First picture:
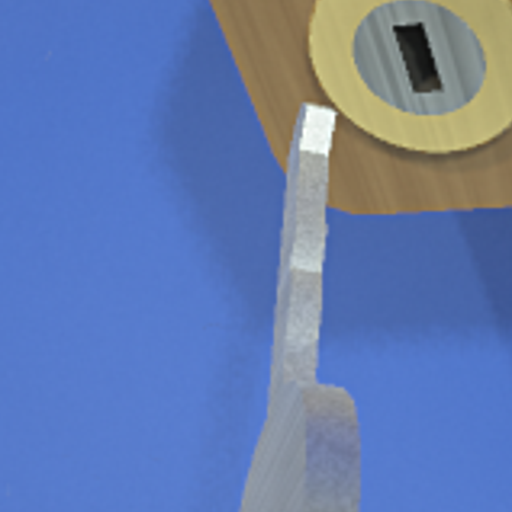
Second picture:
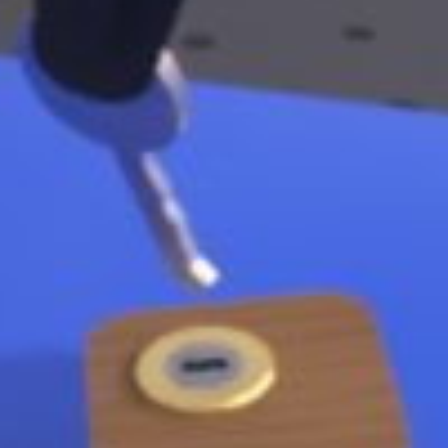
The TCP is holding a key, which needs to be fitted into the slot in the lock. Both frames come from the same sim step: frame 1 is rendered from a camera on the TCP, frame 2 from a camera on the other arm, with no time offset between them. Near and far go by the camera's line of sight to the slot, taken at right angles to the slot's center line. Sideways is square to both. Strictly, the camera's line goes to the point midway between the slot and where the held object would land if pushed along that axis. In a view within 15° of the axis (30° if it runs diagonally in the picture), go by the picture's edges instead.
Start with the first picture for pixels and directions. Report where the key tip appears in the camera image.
[313, 112]

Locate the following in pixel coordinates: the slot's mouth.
[418, 58]

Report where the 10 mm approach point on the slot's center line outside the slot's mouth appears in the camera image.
[389, 110]

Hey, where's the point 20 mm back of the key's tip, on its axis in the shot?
[301, 279]

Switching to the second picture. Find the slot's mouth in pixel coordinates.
[204, 365]

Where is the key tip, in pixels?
[201, 288]

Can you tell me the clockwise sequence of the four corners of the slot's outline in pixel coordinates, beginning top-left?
[179, 362], [226, 357], [228, 368], [181, 373]

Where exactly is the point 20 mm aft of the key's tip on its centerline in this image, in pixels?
[161, 203]

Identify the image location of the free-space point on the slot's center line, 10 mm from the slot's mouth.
[200, 315]

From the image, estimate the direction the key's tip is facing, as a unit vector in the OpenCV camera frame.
[0.29, 0.75, 0.59]

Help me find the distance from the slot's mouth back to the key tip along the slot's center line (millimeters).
10.3

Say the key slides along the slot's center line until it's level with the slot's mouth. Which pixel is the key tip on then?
[205, 339]

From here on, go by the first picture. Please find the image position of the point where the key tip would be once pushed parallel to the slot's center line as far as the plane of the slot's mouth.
[347, 59]

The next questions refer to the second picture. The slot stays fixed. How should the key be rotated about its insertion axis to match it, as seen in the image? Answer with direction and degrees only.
counterclockwise 36.0 degrees

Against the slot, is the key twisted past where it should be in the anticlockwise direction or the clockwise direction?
clockwise

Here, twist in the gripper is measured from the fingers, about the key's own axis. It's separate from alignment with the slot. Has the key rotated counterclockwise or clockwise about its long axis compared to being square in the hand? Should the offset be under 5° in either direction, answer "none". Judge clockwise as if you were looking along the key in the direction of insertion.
clockwise

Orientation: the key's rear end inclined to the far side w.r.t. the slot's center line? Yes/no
no

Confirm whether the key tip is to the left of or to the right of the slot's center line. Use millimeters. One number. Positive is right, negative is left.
0.5

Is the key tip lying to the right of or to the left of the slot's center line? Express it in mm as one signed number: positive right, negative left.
0.5

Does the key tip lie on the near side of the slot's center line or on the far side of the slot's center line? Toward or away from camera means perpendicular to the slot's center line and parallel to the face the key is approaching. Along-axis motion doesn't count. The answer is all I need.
far side

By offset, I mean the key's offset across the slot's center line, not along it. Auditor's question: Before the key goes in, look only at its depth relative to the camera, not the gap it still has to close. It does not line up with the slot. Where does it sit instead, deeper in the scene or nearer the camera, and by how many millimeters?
Deeper in the scene, 7.2 mm
